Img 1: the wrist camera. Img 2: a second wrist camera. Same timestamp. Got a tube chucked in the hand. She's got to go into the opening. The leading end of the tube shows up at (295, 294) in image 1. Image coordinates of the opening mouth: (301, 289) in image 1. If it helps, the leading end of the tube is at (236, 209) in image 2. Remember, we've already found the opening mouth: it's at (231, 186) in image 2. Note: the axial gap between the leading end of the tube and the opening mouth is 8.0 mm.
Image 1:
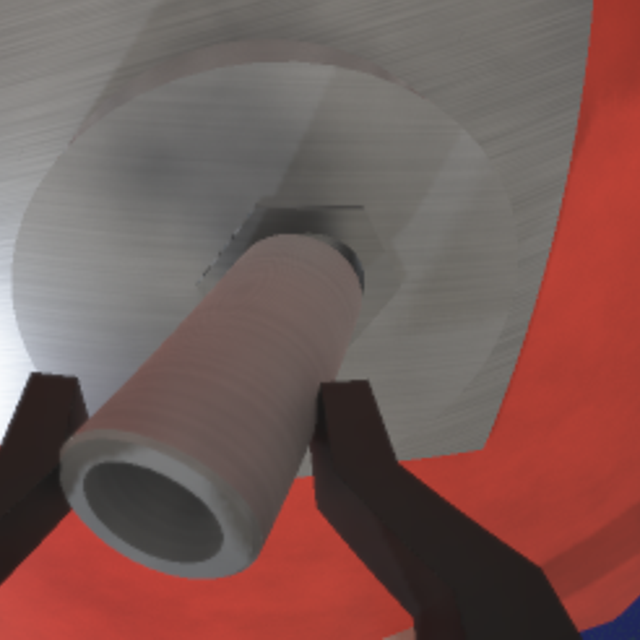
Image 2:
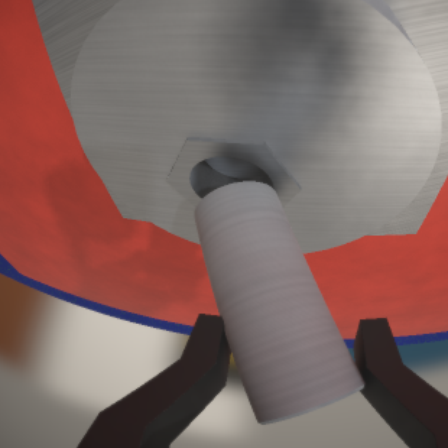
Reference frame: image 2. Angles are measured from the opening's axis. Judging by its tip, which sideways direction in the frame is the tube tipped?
Left
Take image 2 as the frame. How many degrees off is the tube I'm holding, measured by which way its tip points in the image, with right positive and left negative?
-22°
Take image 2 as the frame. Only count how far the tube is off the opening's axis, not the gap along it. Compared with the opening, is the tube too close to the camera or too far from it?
Too far
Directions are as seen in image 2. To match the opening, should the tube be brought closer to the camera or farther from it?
Closer
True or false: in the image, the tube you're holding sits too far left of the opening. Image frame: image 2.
False
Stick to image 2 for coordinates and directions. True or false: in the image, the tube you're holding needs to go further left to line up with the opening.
True
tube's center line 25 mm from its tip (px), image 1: (262, 349)
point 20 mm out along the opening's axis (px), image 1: (312, 335)
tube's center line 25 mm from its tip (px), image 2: (256, 268)
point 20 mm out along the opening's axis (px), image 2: (222, 231)
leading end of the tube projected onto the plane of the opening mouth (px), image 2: (239, 192)
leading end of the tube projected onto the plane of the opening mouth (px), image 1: (291, 277)
